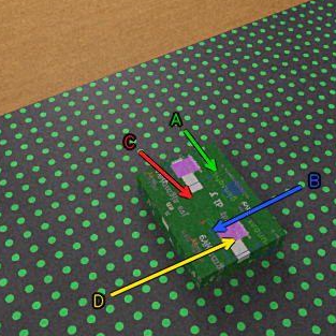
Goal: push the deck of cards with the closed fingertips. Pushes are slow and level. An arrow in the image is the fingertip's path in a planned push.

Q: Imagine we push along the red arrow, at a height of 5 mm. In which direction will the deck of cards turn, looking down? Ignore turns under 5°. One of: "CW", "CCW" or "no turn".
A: no turn
